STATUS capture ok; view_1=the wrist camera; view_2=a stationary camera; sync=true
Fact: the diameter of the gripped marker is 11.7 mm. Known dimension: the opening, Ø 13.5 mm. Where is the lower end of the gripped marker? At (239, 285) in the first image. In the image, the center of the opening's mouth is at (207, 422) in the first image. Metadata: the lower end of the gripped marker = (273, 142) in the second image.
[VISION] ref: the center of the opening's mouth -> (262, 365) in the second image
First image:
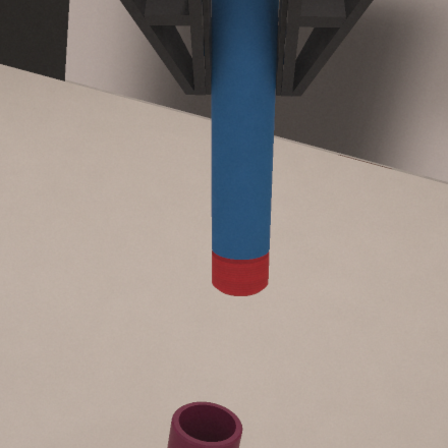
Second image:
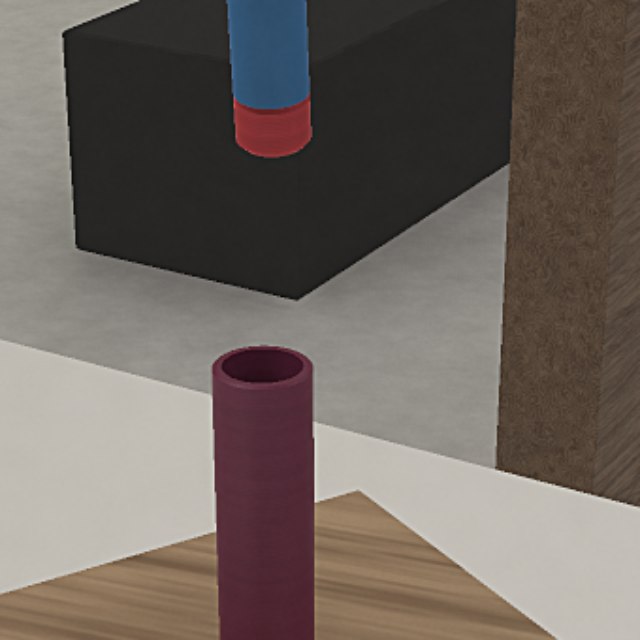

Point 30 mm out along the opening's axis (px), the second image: (259, 190)
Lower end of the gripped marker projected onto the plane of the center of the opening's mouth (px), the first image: (212, 429)
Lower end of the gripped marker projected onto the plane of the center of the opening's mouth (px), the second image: (276, 363)
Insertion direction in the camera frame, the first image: [-0.16, 0.89, 0.43]
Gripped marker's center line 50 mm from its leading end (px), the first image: (244, 30)

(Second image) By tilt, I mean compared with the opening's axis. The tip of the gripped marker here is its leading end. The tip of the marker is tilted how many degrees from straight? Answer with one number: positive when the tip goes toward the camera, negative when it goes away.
-8.5°

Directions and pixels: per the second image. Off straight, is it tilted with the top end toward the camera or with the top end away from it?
Top toward
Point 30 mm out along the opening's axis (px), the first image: (228, 310)

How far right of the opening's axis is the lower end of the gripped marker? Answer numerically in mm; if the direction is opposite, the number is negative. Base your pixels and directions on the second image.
+2.3

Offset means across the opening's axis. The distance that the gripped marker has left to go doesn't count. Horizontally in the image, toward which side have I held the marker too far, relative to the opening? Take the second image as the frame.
The right.

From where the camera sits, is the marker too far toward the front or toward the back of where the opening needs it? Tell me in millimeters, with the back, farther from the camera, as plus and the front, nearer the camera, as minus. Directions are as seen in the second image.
+0.9 mm

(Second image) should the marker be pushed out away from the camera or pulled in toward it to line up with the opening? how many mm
pulled in toward the camera, 0.9 mm
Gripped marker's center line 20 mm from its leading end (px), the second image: (267, 20)
